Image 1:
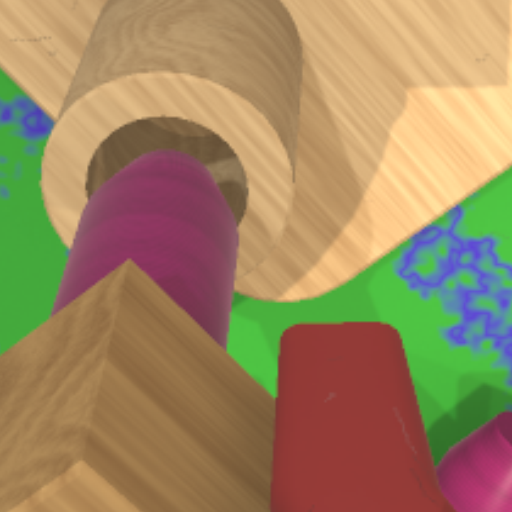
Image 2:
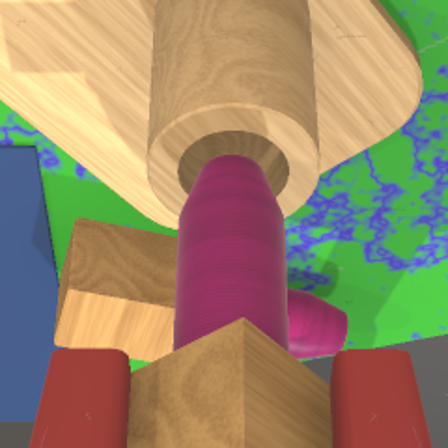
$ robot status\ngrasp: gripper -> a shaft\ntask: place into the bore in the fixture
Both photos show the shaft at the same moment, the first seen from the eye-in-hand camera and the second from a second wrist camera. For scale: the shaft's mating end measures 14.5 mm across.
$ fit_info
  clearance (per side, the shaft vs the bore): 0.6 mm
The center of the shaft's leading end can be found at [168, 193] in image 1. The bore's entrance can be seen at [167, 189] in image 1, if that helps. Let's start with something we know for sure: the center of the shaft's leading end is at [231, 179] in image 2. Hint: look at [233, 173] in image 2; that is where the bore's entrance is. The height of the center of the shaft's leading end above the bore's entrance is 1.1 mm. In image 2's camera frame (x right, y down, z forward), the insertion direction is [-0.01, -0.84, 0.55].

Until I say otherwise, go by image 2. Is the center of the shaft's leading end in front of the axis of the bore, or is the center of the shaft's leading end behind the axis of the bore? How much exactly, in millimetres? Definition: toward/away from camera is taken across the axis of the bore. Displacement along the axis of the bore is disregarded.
0.2 mm behind

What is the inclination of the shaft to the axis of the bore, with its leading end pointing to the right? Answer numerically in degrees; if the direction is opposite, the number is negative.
0
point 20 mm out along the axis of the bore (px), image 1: [142, 297]
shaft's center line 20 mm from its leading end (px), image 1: [145, 303]
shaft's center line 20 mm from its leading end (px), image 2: [231, 289]
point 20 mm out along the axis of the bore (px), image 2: [234, 282]
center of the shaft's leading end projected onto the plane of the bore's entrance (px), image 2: [231, 174]
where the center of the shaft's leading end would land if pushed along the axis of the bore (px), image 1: [169, 188]
